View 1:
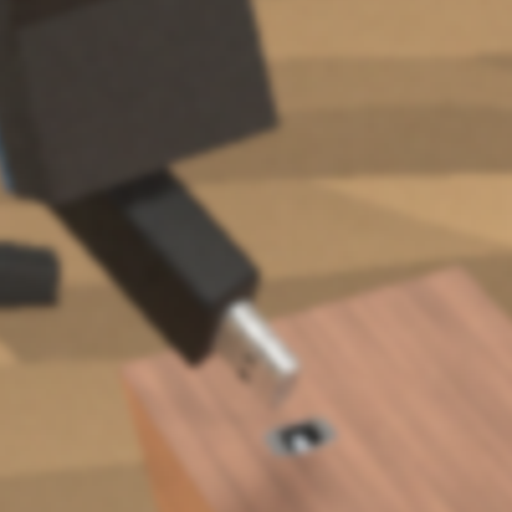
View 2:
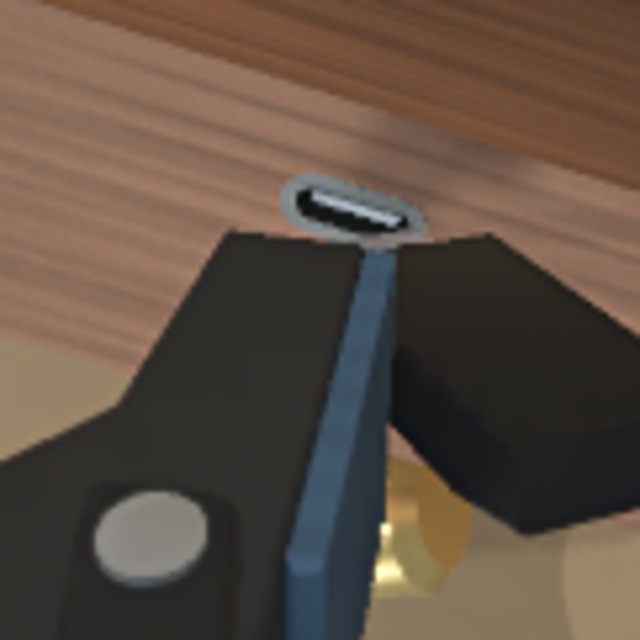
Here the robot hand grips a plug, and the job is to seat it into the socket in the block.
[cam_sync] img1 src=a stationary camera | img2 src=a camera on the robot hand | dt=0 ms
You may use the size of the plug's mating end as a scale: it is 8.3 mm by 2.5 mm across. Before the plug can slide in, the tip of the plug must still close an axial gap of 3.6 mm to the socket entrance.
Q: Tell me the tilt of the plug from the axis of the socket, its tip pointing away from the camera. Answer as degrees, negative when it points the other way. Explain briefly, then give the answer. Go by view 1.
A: If it were straight, the plug would be seen about 77° from end-on
It's seen about 100° from end-on
Its tail end leans 100 - 77 = 23° away from the camera, so its tip points towards the camera
=> -23

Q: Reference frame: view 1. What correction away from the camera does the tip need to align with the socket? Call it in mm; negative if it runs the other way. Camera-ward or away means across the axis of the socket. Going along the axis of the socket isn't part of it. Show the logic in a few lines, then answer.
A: View 1: tip at [286, 389], socket at [300, 437]
View 2: tip at [365, 252], socket at [353, 215]
Let g be the gap along the axis, d the offset away from view 1's camera, and s the offset to the right in view 1
s ≈ -0.1 mm
In view 1 it looks 3.8 mm out along the axis: 0.97 g + 0.23 d = 3.8
In view 2 it looks 1.6 mm across the axis (right is positive): 0.99 d - 0.13 s = 1.6
Solving: g = 3.5 mm, d = 1.6 mm
=> -1.6

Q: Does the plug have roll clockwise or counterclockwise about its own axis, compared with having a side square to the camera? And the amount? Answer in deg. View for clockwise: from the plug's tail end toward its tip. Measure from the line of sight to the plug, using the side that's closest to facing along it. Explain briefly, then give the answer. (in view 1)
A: Across its tip, its midline runs from [274, 399] to [298, 380]
Square to the camera, that would run from [274, 400] to [298, 378]
So it's rolled about 19° counterclockwise
=> 19° counterclockwise

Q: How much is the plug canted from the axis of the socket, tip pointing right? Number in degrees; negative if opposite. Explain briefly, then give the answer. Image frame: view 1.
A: Tip at [286, 389]
20 mm back along its center line: [118, 200]
If it were straight, that would be at [220, 144]
The difference has a component of 113.1 px left
At about 12.93 px/mm, that's 113.1 / 12.93 = 8.7 mm
Its tail end leans asin(8.7 / 20) = 26° that way, so its tip points right
=> 26

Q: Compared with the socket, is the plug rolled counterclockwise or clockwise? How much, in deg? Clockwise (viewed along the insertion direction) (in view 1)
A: 14° counterclockwise
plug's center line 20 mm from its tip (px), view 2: [486, 356]
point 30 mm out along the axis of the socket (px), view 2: [264, 532]
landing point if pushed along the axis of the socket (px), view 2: [373, 222]
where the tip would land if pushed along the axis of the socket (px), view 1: [298, 432]

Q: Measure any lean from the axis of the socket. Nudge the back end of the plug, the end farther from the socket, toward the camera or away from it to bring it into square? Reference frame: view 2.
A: Away from it

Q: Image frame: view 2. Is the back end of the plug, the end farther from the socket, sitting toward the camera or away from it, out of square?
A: Toward the camera
